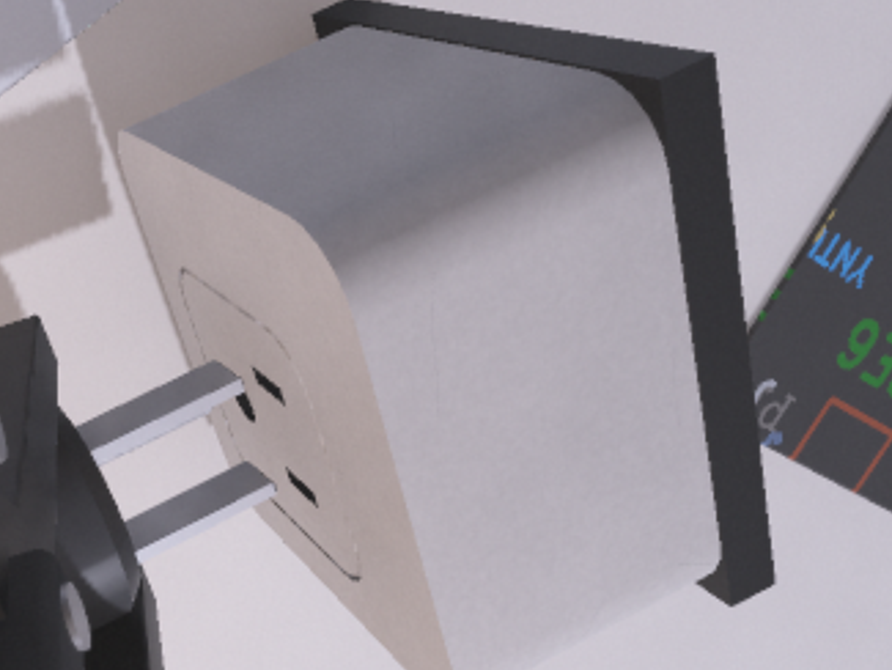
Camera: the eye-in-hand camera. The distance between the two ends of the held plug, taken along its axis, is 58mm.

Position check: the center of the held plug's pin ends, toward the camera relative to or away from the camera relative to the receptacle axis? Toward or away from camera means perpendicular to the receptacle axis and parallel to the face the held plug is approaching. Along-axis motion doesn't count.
Away
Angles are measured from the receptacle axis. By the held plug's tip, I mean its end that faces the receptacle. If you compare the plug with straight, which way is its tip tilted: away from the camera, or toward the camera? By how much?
Away from the camera, 3 degrees
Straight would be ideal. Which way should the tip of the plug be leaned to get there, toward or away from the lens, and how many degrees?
Toward the lens, 3°
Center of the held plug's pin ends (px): [227, 409]
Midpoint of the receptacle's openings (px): [264, 419]
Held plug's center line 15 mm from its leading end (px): [103, 470]
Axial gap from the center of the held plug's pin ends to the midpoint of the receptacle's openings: 3 mm
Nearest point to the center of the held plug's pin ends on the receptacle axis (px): [242, 430]
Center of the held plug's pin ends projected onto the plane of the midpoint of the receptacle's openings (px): [249, 398]
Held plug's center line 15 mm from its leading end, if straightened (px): [102, 470]
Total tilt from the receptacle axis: 3°
